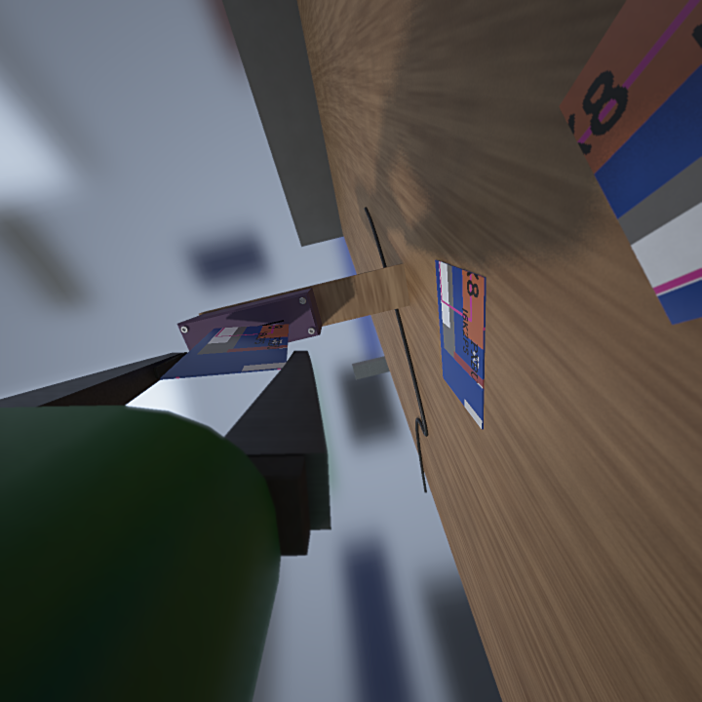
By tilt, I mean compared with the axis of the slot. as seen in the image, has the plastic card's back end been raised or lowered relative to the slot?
it's been lowered.
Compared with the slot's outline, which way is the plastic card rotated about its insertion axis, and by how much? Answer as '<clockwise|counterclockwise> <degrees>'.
clockwise 12.3
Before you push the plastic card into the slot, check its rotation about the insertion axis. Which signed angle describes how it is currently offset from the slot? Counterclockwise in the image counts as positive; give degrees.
-12.3°
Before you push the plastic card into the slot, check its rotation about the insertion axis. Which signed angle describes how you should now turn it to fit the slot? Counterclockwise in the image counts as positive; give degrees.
+12.3°
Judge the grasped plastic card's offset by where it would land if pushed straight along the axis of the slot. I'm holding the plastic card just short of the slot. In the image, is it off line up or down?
up
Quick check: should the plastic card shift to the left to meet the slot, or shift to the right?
It should shift to the left.
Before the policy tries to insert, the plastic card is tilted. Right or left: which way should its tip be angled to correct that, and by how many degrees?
Right, 8.5 degrees
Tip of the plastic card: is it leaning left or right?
Left.
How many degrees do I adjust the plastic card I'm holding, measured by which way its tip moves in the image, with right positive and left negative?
8.5°
